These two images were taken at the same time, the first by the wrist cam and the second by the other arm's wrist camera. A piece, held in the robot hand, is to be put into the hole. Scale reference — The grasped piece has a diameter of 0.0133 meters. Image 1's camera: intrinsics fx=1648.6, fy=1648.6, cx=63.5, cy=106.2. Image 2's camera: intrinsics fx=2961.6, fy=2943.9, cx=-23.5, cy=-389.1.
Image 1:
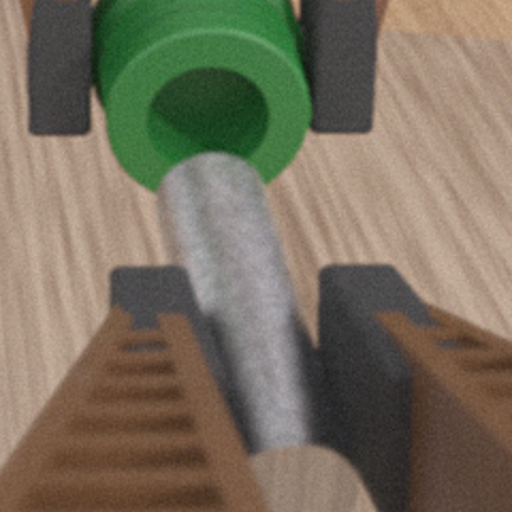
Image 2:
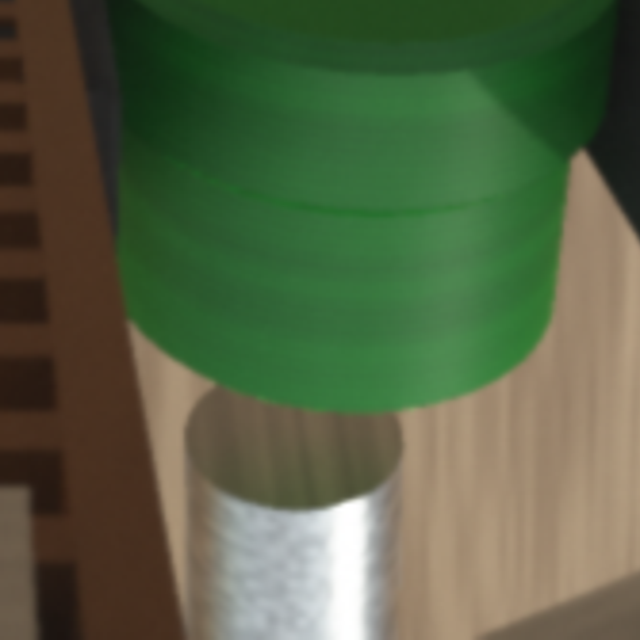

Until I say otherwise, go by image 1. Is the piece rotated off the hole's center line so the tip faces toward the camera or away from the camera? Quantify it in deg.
Toward, 1 degree
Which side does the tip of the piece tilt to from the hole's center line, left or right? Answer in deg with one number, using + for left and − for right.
3
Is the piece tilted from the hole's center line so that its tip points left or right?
Left
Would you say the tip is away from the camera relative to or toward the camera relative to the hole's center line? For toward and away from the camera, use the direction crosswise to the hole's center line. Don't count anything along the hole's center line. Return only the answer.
Away
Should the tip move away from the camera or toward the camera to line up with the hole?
Toward
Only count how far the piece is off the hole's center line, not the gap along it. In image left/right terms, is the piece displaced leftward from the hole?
Yes
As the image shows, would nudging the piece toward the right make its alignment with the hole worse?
No
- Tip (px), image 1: (210,200)
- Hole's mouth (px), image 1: (207,120)
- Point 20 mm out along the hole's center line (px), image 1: (224,210)
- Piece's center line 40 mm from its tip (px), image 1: (271,431)
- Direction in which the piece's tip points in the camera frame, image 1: [-0.08, -0.52, 0.85]
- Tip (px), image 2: (293,436)
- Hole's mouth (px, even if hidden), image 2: (328,273)
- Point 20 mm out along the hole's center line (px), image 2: (307,543)
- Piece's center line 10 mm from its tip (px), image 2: (292,563)
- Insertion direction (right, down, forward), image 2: [0.02, -0.92, -0.40]
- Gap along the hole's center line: 14.0 mm
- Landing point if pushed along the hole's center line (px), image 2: (308,246)
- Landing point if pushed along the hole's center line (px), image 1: (199,138)
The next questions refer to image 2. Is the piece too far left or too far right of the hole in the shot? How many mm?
Left, 1.3 mm
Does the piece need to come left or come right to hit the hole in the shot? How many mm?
Right, 1.3 mm
